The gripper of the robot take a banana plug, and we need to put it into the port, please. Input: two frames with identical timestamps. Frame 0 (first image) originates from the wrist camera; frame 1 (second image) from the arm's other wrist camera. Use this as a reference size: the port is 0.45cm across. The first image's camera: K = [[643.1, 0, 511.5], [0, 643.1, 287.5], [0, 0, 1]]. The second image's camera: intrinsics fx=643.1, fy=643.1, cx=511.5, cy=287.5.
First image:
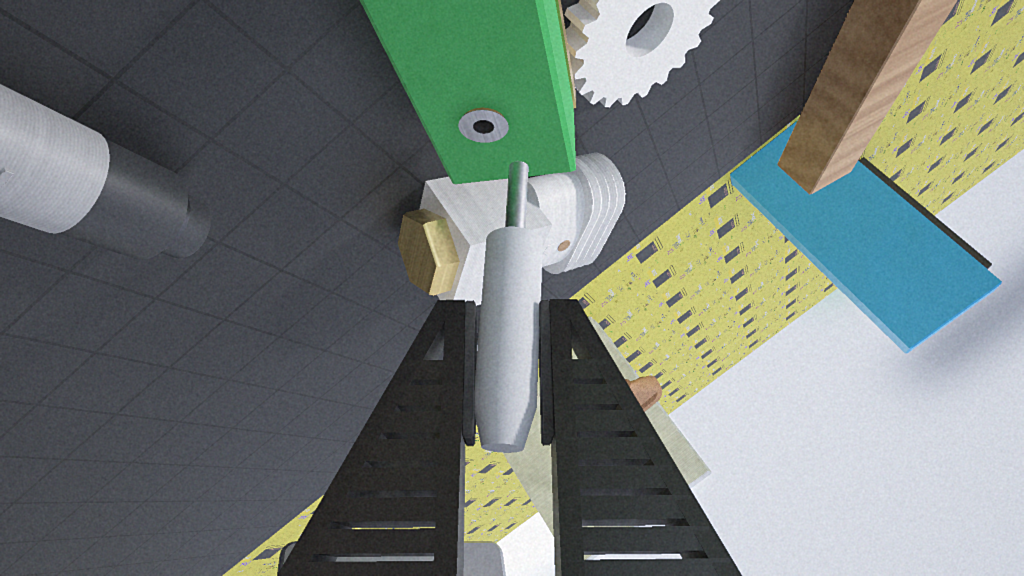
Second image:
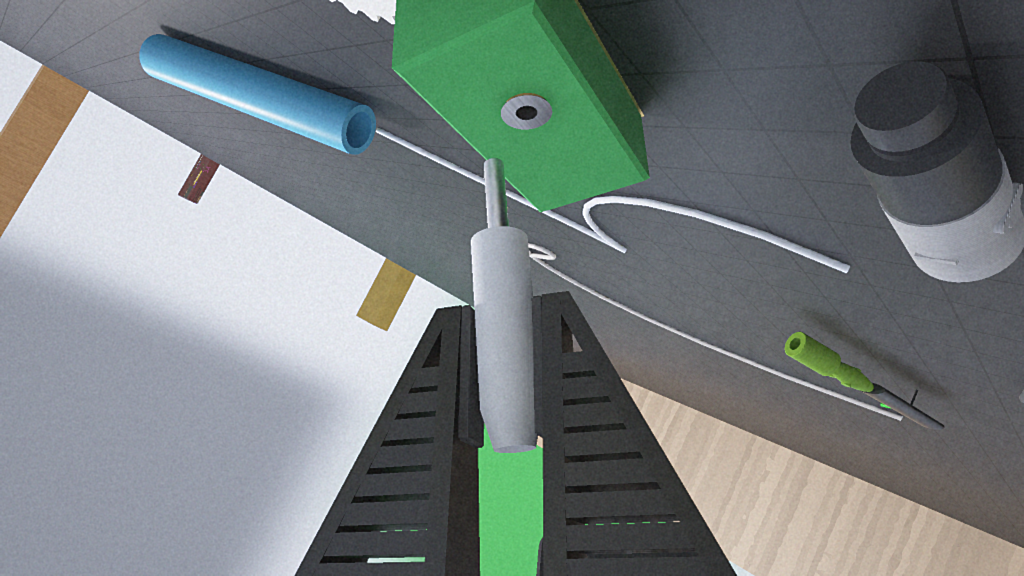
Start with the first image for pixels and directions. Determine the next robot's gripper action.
Tilt the banana plug's rear end 2.4° right, pivoting on its leading end. Move the banana plug 7.4 mm left and 0.6 mm farther from the camera. Then slide it straight in.

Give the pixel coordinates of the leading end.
(518, 164)

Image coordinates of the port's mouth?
(483, 126)

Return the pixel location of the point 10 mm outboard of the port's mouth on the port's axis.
(482, 166)

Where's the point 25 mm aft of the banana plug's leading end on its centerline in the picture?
(512, 274)

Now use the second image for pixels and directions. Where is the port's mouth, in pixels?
(526, 112)

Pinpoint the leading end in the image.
(493, 161)

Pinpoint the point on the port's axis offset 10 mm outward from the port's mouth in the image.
(528, 153)

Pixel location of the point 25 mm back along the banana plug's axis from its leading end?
(501, 273)

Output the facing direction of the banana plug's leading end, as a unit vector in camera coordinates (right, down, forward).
[-0.07, -0.91, 0.40]

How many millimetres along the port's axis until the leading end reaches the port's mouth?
9.9 mm

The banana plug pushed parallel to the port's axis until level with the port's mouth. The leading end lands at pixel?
(492, 121)

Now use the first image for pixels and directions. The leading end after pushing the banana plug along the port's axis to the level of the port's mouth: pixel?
(518, 125)
